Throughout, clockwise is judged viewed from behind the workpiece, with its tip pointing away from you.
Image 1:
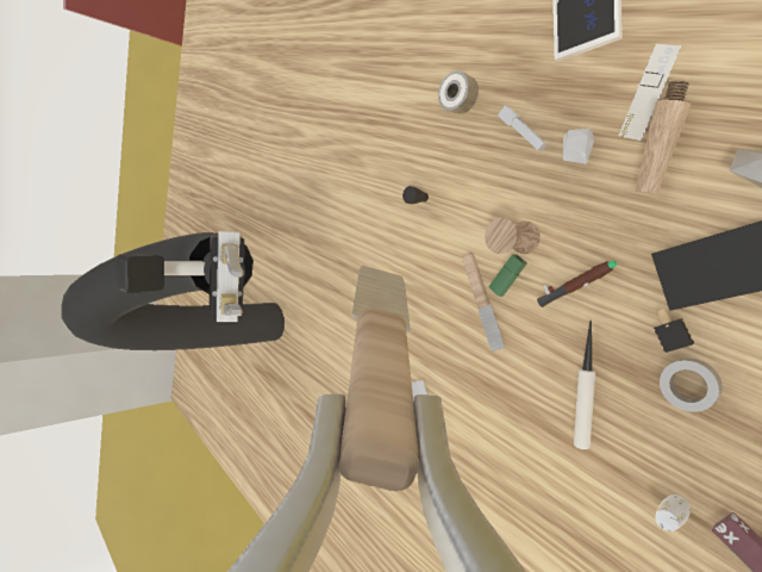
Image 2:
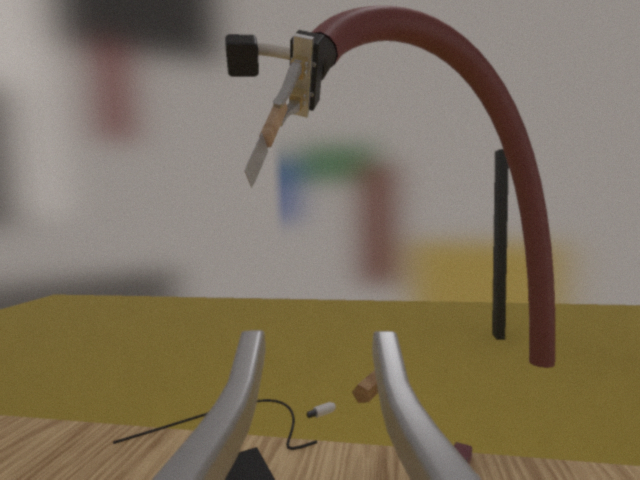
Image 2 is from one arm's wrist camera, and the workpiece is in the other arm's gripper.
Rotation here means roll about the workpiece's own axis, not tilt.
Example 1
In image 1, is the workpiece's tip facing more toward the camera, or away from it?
Away

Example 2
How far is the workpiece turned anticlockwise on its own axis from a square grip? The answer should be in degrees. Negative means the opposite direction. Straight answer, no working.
-16
